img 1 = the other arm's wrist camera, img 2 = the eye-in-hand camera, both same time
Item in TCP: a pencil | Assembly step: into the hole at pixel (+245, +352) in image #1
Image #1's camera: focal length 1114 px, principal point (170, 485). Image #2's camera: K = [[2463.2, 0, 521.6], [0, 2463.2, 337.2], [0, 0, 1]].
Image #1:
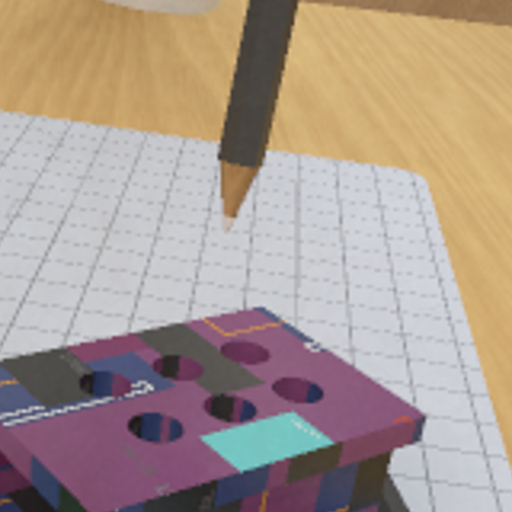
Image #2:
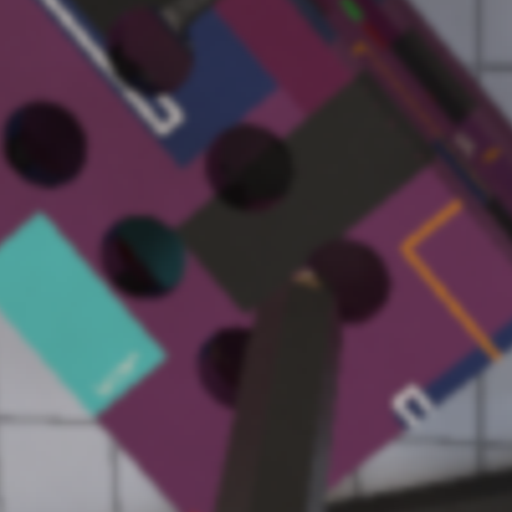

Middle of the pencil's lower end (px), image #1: (225, 232)
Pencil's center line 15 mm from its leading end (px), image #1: (245, 136)
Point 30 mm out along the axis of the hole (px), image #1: (274, 179)
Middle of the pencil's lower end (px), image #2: (306, 276)
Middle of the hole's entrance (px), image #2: (346, 282)
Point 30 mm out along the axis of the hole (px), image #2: (267, 382)
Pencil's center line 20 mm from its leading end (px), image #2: (293, 360)
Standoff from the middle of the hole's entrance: 20.0 mm
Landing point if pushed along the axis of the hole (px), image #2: (356, 217)
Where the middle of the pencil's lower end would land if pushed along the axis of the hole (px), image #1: (208, 344)
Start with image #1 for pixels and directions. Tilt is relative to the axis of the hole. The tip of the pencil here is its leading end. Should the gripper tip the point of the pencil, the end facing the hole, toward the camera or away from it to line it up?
Away from it
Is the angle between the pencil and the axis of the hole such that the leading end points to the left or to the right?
Left
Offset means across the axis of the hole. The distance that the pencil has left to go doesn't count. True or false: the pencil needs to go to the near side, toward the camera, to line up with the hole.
True
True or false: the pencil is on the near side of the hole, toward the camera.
False
